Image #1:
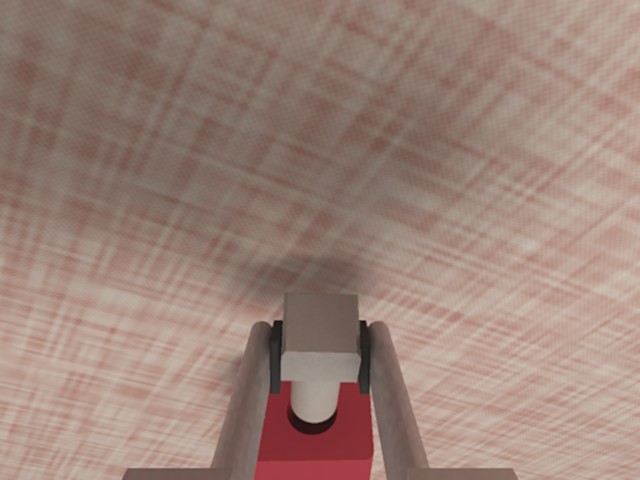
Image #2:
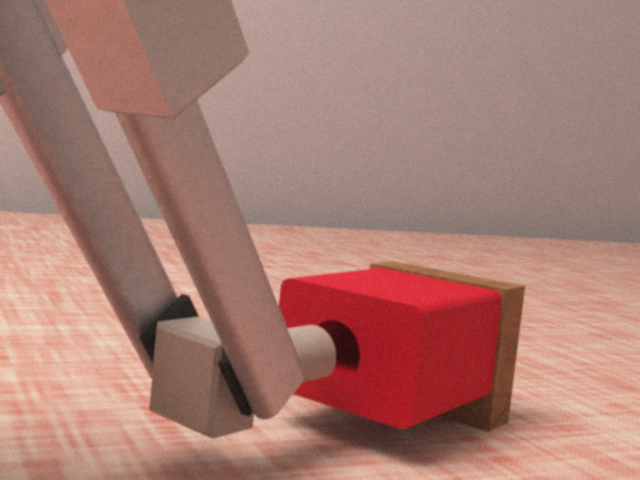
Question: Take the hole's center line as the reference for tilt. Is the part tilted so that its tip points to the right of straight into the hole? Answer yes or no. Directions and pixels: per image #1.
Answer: no

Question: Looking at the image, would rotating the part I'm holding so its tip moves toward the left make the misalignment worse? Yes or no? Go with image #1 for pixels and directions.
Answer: Yes
